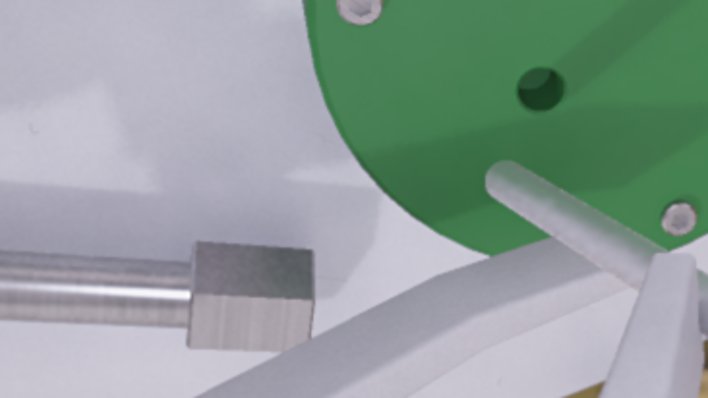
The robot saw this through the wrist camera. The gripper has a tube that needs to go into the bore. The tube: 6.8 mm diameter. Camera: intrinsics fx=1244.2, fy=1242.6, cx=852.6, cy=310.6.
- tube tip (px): [505, 180]
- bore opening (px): [541, 91]
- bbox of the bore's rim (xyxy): [518, 69, 564, 112]
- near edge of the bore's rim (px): [532, 71]
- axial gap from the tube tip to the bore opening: 15.9 mm
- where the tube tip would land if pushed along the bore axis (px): [488, 143]
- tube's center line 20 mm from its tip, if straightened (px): [529, 233]
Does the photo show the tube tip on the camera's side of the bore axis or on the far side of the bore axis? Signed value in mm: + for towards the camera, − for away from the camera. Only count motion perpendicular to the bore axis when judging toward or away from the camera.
-4.7
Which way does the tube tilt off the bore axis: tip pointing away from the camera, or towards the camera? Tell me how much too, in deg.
3 degrees away
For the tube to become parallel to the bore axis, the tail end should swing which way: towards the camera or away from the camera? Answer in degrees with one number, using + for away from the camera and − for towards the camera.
3
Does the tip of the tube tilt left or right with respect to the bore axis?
left
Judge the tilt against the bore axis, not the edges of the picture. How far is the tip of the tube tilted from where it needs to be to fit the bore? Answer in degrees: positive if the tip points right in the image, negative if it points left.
-14°
